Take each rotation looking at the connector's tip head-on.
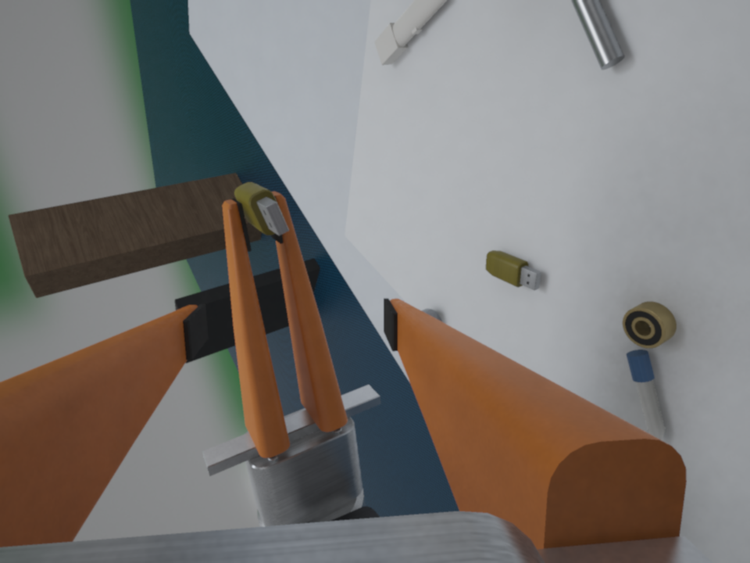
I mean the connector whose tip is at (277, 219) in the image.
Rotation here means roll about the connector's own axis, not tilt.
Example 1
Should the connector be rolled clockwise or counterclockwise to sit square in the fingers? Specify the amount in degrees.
clockwise, 15°
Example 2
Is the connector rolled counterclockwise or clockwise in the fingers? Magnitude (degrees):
counterclockwise, 15°
